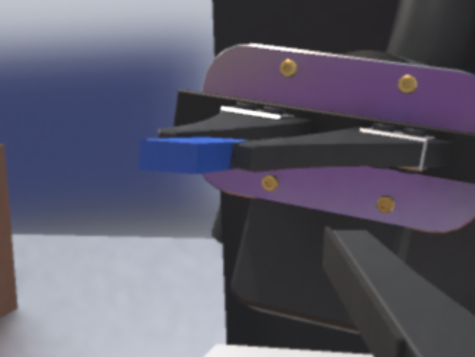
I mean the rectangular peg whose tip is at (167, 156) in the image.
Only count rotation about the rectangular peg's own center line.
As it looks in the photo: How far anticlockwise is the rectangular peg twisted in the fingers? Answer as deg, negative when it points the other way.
6
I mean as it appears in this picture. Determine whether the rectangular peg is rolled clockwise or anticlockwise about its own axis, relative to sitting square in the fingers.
anticlockwise
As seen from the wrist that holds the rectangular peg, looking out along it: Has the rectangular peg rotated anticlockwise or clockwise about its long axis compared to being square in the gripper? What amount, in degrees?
6 degrees clockwise
